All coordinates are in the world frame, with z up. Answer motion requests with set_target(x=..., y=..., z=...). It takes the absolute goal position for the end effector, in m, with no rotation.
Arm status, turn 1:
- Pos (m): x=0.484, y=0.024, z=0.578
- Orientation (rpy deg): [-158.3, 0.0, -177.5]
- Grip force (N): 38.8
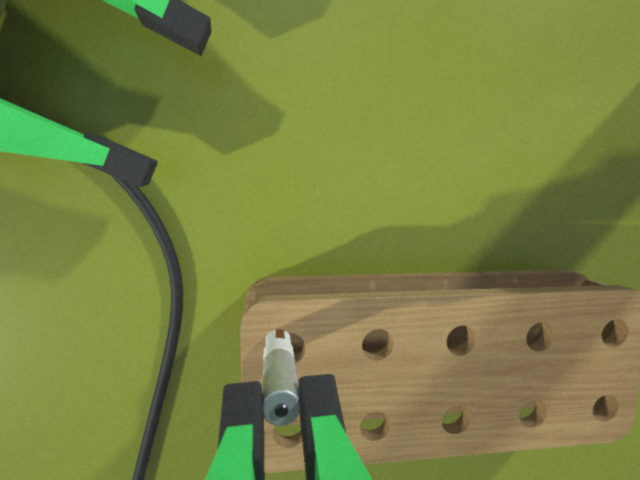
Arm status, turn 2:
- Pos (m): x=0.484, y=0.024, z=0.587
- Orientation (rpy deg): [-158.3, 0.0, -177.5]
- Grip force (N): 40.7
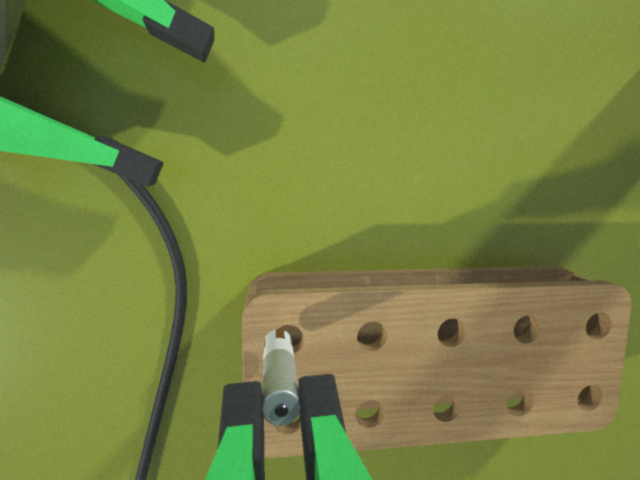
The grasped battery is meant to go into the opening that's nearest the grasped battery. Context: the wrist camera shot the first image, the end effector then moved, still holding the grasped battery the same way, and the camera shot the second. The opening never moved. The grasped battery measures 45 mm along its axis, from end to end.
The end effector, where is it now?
x=0.484, y=0.024, z=0.587

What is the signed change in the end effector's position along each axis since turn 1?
x=0.000, y=0.000, z=0.009

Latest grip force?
40.7 N

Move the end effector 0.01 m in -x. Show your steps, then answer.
Now at x=0.484, y=0.024, z=0.587
Move by x=-0.010, y=0.000, z=0.000
x: 0.484 - 0.010 = 0.474
y: 0.024 + 0.000 = 0.024
z: 0.587 + 0.000 = 0.587
Answer: set_target(x=0.474, y=0.024, z=0.587)
